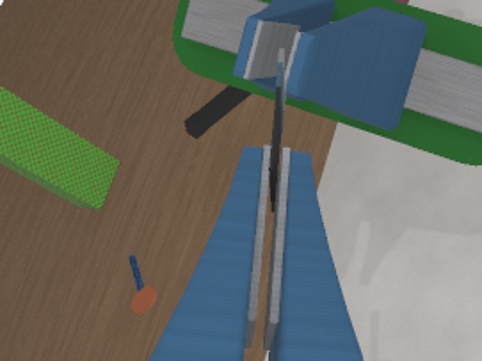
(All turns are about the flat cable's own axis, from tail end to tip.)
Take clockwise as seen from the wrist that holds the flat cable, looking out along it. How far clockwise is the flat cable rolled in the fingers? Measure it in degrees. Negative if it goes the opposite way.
-6
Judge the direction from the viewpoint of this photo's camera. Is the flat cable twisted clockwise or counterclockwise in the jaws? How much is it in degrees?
6° counterclockwise
